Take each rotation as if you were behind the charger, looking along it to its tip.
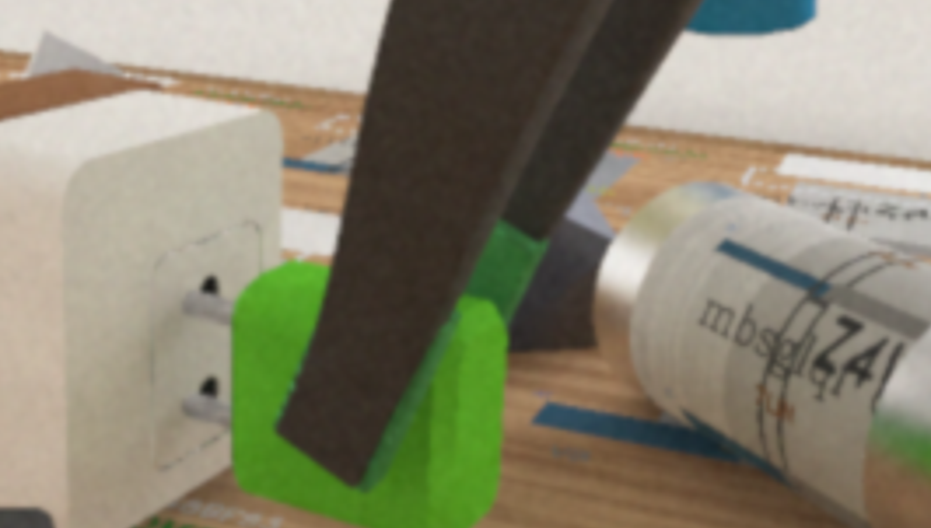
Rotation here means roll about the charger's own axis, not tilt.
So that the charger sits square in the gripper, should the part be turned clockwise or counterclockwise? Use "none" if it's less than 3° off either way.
counterclockwise
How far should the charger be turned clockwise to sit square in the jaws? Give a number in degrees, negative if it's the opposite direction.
-6
